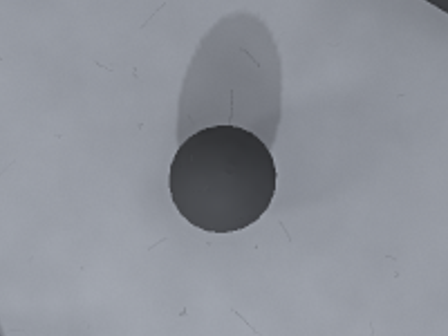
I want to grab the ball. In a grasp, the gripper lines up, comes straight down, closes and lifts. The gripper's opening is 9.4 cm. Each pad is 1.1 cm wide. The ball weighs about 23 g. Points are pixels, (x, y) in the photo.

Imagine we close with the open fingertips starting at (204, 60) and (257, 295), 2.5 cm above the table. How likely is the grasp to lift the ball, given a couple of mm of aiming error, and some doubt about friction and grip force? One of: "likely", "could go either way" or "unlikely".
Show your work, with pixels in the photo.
Way in: clear.
The fingers overlap it by 1.7 cm from their tips.
Width at the pads: 3.9 cm
Once gripped, the pads press on it about 10° from head-on.
Weight: about 23 g
Center of mass: (222, 179), 0.3 cm horizontally from the middle of where it's gripped
The pads can hold that.
Answer: likely
